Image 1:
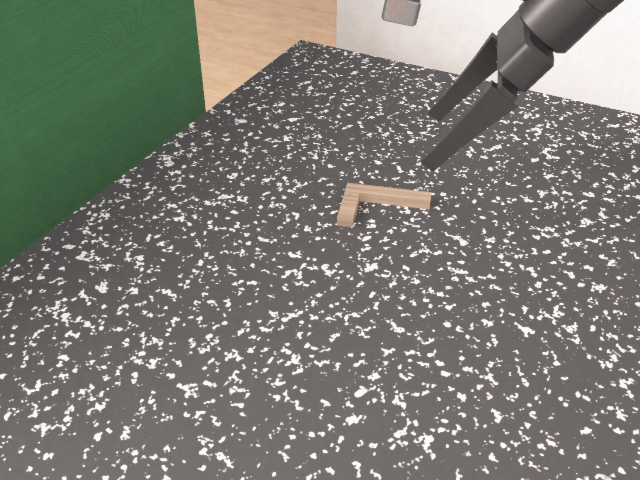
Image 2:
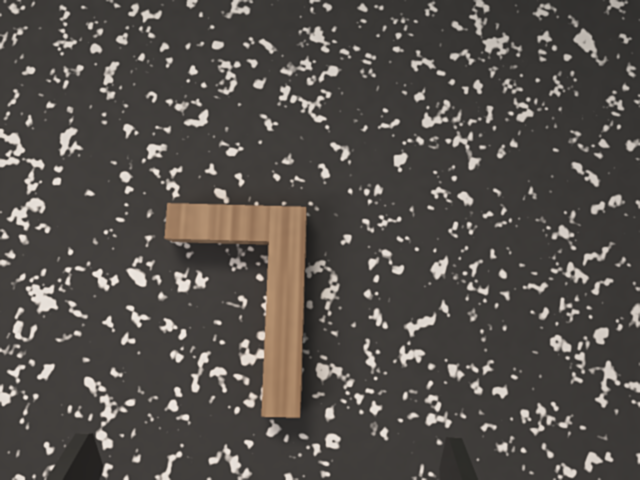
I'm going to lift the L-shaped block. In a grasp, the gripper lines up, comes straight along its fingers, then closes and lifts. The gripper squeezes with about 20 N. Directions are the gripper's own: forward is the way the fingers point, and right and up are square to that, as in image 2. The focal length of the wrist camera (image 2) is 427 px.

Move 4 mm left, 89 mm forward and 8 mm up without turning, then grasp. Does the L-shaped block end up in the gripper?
Yes.

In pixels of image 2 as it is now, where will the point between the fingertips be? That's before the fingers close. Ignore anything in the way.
[281, 268]

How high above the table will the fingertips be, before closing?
12 mm
